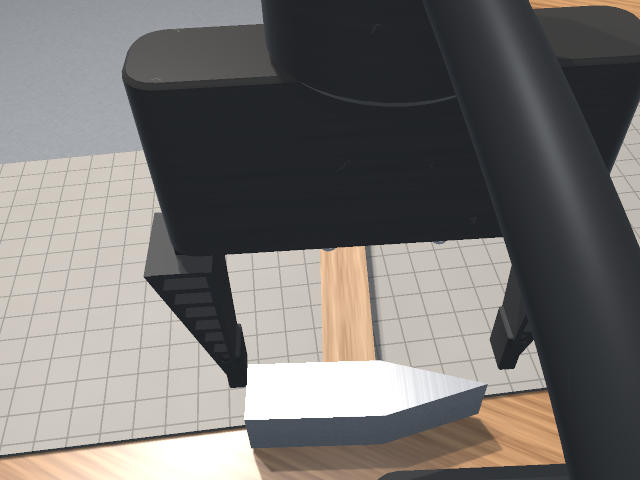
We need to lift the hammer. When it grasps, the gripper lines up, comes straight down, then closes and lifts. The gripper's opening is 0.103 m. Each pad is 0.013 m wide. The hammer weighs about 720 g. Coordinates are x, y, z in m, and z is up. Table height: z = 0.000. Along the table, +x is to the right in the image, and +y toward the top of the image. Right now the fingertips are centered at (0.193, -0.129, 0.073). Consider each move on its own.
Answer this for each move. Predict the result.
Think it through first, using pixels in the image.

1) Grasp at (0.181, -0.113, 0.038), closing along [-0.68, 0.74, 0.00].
Open fingertips: (271, 310) and (423, 449)
Their height above the table: 0.038 m
Way in: clear.
Between the pads: nothing. They close 0.009 m short of it.
Answer: The fingers miss it, and close on air.

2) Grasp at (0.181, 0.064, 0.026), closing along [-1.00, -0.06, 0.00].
Open fingertips: (259, 160) and (409, 151)
Their height above the table: 0.026 m
Way in: clear.
Between the pads: nothing. They close 0.004 m short of it.
Answer: The fingers miss it, and close on air.
